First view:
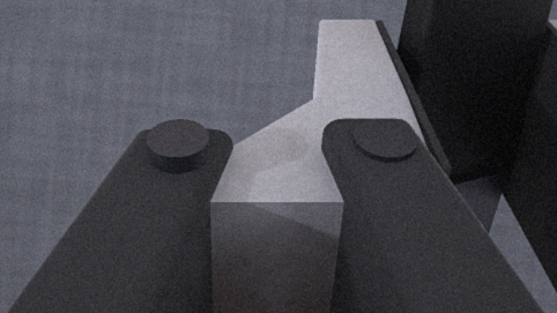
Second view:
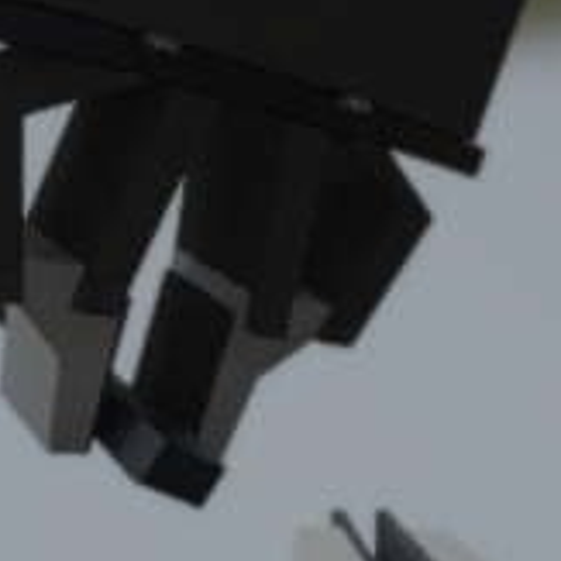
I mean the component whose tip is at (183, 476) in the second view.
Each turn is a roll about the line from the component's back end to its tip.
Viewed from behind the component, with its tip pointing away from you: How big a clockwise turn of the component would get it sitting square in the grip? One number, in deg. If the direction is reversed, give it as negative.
18

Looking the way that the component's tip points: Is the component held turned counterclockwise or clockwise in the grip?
Counterclockwise

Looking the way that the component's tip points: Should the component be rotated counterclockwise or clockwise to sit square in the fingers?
Clockwise
